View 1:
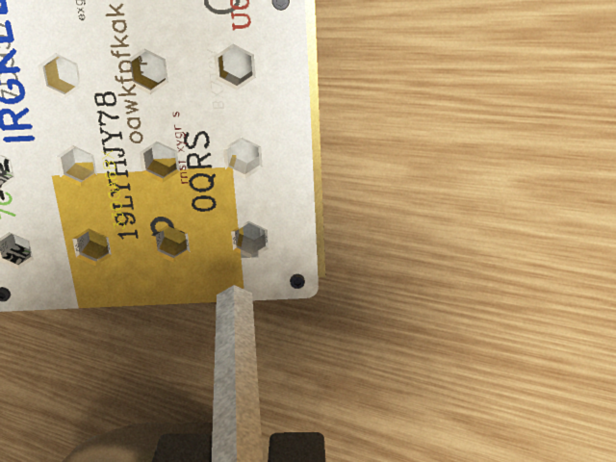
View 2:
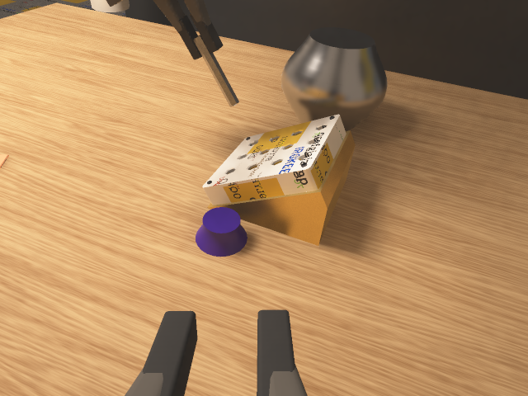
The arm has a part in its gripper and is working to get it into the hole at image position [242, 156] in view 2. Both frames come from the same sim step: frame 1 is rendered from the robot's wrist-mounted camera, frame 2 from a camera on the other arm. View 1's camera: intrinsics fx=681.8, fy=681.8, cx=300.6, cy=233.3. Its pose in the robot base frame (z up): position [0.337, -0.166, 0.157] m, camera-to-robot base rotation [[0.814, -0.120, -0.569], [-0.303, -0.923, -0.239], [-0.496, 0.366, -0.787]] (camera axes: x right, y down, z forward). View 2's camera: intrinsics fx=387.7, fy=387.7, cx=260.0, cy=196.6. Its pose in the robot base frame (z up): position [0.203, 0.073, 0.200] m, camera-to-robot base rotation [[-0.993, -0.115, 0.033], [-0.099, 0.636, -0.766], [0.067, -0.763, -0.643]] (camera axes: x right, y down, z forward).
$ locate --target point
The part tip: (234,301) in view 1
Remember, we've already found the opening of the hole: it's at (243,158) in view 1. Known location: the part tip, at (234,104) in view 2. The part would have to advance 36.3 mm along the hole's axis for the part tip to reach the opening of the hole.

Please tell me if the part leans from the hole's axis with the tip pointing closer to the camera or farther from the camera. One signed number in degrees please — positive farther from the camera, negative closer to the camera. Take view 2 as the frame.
-5

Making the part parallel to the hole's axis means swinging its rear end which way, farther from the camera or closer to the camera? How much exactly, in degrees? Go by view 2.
closer, 5°

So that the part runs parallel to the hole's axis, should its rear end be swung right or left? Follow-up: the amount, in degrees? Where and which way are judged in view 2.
right, 4°

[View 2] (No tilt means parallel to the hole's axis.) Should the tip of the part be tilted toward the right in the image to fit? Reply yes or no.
no

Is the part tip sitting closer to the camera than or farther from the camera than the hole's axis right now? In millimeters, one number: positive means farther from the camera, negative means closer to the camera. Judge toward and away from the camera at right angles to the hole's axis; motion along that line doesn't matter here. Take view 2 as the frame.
16.3

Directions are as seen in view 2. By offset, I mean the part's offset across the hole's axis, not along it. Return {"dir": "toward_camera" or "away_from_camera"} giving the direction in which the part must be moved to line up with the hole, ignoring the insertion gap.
{"dir": "toward_camera"}
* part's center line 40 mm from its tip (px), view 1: (237,430)
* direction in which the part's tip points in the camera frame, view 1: [-0.10, -0.42, 0.90]
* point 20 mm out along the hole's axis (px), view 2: (232,134)
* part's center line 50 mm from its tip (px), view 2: (202,45)
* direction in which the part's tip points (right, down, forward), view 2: [0.47, 0.81, 0.35]
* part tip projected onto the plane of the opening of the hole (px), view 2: (253,144)
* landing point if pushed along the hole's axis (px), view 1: (247,233)

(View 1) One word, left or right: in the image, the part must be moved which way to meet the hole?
left

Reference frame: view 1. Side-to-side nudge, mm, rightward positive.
-5.3 mm

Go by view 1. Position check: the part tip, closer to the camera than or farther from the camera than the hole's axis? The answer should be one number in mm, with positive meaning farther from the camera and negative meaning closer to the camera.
19.6

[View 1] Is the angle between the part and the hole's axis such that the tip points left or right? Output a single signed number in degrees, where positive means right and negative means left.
-6
